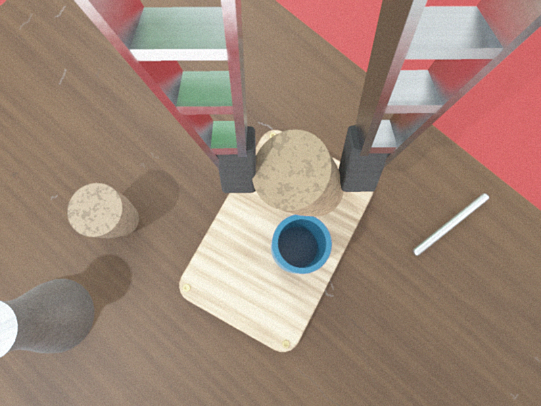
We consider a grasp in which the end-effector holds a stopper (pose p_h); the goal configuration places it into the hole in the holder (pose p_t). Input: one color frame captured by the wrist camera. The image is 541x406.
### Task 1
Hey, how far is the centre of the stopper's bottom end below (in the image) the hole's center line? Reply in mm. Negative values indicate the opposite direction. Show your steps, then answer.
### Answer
Leading end at (317, 190), hole at (302, 243)
Gap along the axis ≈ 43.0 mm
Pushed straight in, it lands at (304, 209)
Its miss has a component of 33.7 px up in the image
Scale that way ≈ 2.14 px/mm
Offset = 33.7 / 2.14 = 15.7 mm
Answer: -15.7
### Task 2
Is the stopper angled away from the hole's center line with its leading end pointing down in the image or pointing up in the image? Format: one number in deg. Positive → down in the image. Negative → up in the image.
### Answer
0
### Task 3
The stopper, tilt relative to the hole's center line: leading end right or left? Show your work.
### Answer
Leading end at (317, 190)
30 mm back along its center line: (290, 170)
If it were straight, that would be at (332, 167)
The difference has a component of 40.1 px left
At about 3.56 px/mm, that's 40.1 / 3.56 = 11.3 mm
Its back end leans asin(11.3 / 30) = 22° that way, so its leading end points right
Answer: right
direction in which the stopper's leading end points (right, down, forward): [0.37, 0.16, 0.92]
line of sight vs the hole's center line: 7°
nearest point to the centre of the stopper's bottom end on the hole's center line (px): (313, 234)
